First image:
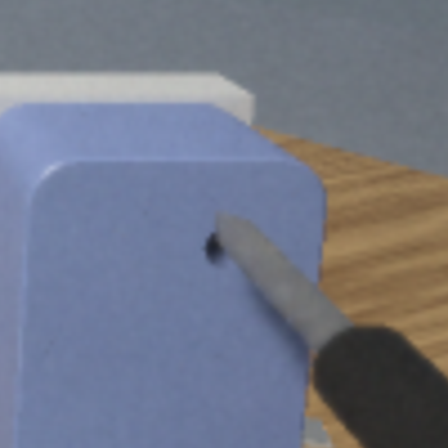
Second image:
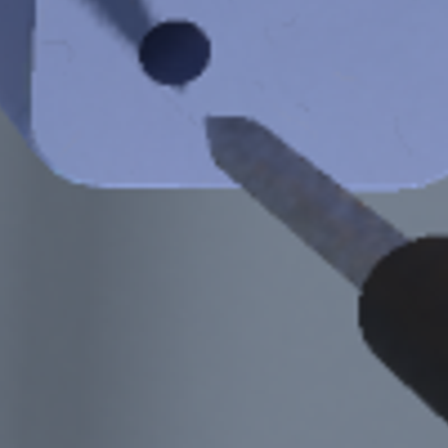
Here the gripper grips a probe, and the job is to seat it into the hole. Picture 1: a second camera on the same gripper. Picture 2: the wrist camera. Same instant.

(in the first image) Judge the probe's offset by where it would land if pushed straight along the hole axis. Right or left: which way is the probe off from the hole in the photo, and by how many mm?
Left, 2.3 mm
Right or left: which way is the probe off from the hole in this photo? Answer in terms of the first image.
It's off to the left.
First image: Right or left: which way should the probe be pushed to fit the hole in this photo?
It should be pushed to the right.
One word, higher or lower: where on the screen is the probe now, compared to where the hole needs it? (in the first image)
higher
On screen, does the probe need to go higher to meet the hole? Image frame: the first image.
No
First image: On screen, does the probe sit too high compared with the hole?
Yes
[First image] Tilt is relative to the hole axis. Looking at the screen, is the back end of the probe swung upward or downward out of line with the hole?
downward
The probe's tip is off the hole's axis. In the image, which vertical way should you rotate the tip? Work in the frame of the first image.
Down
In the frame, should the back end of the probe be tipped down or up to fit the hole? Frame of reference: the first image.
up
